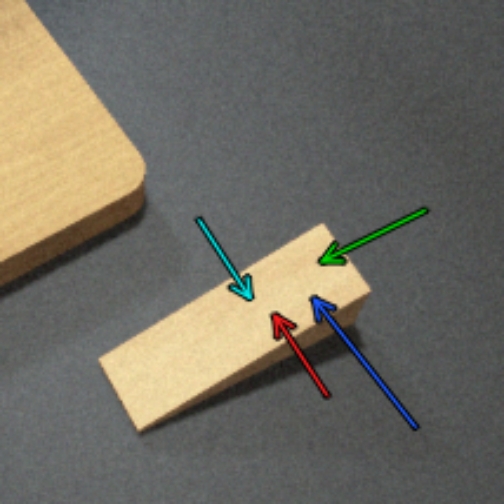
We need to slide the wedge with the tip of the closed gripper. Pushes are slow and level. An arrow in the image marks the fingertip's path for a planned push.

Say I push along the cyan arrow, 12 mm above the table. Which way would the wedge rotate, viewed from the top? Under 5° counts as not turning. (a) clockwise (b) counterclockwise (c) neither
c
